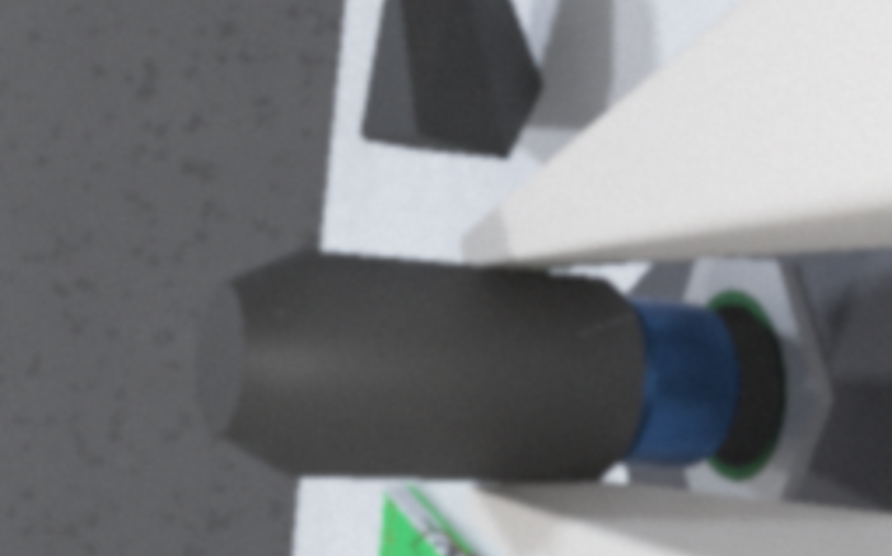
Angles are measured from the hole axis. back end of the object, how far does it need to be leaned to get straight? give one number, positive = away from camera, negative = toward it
+4°

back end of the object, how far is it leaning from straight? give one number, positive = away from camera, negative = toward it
-4°

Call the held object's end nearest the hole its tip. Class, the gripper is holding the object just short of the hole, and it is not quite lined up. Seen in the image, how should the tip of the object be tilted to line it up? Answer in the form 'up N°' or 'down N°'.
up 5°

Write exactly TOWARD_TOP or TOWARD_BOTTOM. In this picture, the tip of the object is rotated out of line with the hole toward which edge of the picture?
TOWARD_BOTTOM

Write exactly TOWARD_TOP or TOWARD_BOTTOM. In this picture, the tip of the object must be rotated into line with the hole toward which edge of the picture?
TOWARD_TOP
